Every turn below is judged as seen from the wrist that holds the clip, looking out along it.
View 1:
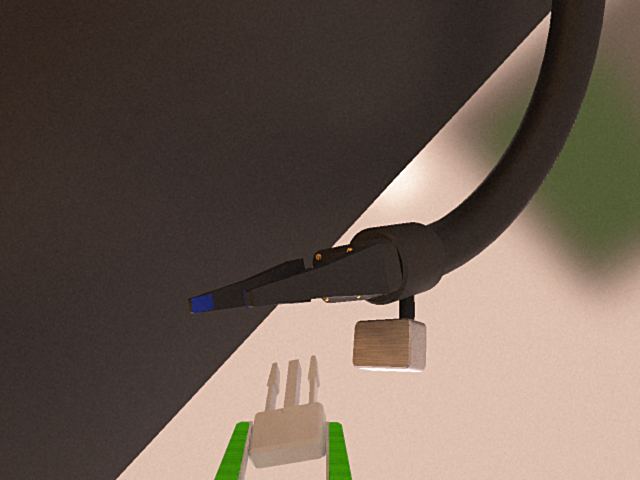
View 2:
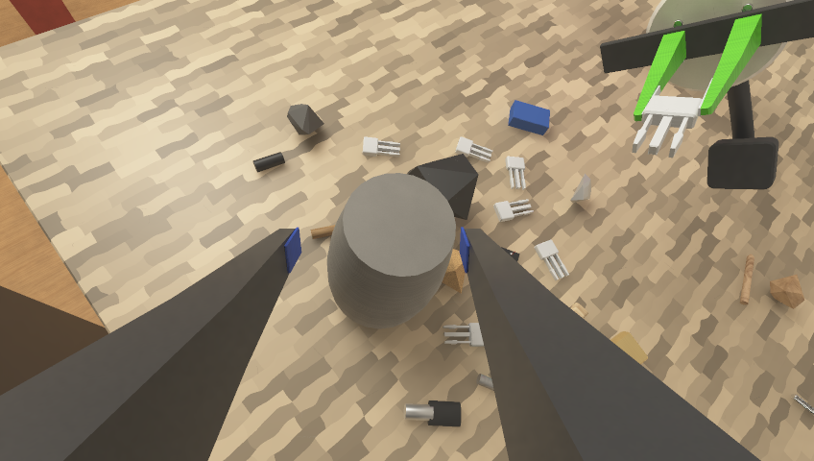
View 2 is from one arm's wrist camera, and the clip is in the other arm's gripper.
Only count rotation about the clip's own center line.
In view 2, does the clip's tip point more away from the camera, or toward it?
toward
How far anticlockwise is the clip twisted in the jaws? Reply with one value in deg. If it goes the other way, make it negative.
12.9
